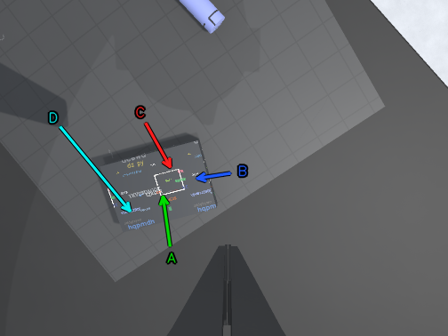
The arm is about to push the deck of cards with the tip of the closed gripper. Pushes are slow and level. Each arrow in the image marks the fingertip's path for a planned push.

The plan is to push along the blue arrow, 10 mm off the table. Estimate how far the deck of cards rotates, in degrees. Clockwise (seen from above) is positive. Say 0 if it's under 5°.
0
